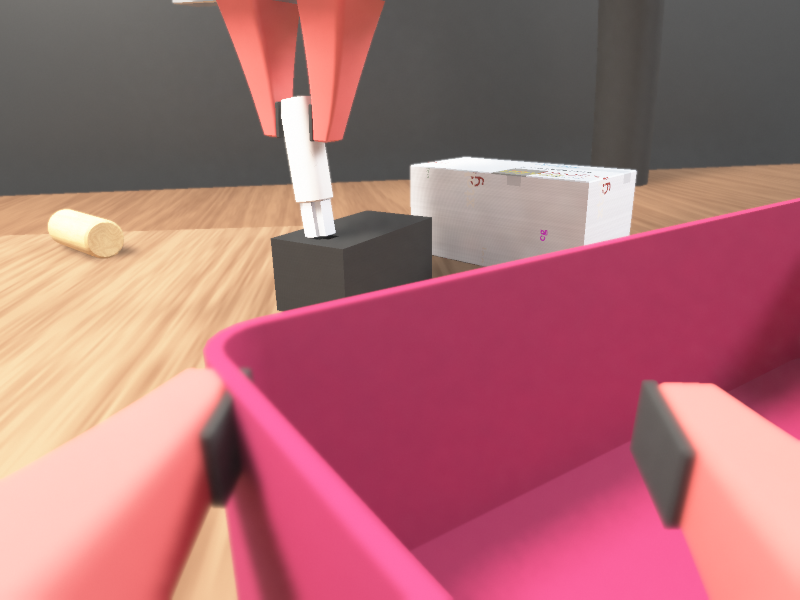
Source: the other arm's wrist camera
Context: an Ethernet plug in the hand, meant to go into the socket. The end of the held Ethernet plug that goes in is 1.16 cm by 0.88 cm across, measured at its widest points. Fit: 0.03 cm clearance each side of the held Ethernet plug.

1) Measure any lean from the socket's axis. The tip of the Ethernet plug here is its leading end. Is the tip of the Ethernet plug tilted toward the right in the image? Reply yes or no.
yes
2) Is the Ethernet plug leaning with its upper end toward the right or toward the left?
Its upper end is leaning toward the left.
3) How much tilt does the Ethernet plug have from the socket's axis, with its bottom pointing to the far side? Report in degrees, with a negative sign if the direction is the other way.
-5.3
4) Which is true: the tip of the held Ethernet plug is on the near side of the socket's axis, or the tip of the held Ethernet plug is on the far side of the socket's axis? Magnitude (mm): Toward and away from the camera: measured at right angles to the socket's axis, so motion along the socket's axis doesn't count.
2 mm to the near side
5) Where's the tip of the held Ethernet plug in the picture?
(320, 235)
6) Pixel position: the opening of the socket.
(323, 236)
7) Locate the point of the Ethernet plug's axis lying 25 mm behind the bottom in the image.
(310, 176)
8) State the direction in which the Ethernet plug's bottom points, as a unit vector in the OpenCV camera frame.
[0.13, 0.96, 0.25]
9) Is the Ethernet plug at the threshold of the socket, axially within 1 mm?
yes
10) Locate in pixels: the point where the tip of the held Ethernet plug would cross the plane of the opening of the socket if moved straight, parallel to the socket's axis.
(320, 237)
